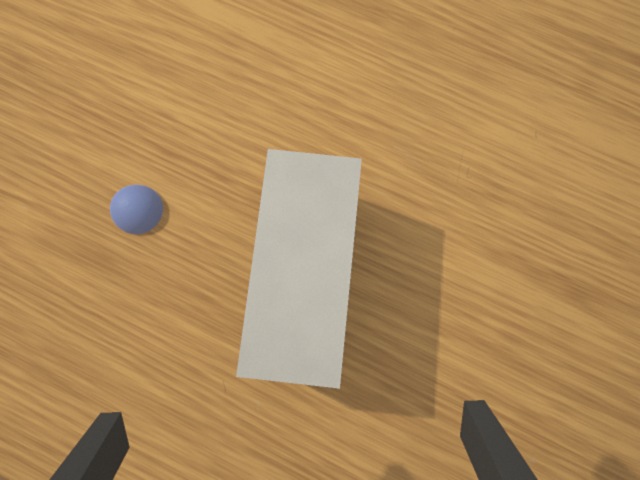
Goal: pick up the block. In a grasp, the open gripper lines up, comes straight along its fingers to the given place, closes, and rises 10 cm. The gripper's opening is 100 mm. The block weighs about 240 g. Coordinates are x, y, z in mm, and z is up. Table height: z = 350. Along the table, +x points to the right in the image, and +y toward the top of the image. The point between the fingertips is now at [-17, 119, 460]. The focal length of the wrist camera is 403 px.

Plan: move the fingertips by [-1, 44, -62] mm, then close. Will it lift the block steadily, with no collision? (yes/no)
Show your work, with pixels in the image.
Open fingertips: [193, 291] and [407, 284]
Their height above the table: 48 mm
Way in: clear.
The fingers overlap it by 18 mm from their tips.
Width at the pads: 46 mm
Once gripped, the pads press on it about 10° from head-on.
Weight: about 240 g
Center of mass: [304, 269]
The pads can hold that.
Answer: yes
